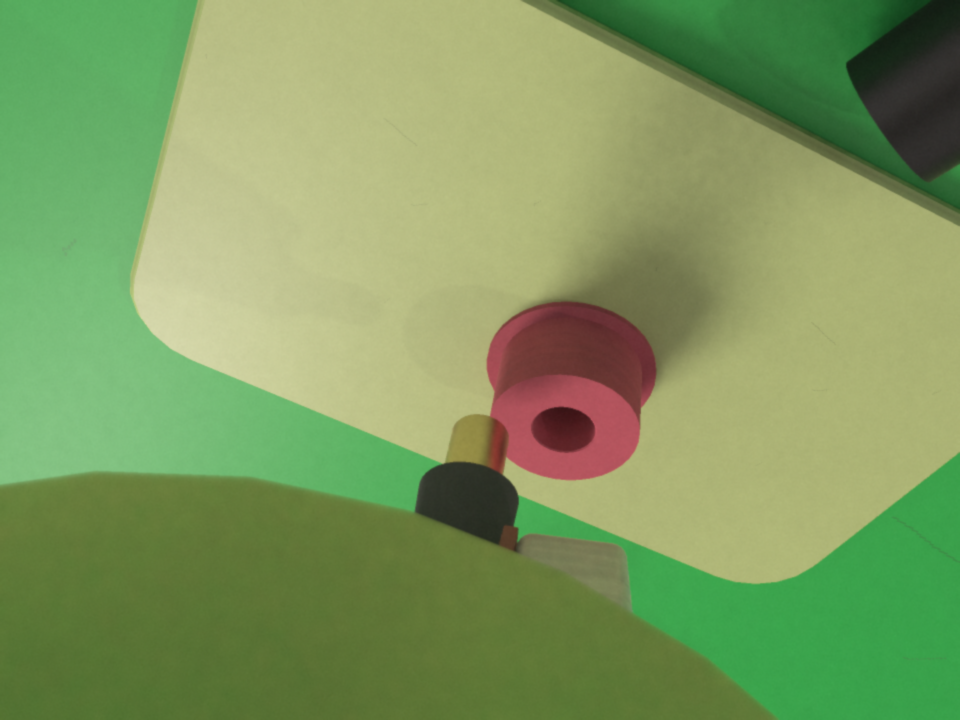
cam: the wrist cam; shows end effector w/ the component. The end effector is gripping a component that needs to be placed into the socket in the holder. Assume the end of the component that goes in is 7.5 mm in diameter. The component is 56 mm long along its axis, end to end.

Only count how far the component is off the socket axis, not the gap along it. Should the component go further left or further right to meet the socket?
right
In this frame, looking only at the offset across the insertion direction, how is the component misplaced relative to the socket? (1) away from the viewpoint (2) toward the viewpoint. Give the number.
2
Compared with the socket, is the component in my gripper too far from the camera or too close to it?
It's too close to the camera.
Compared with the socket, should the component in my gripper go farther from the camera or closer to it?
It should go farther from the camera.
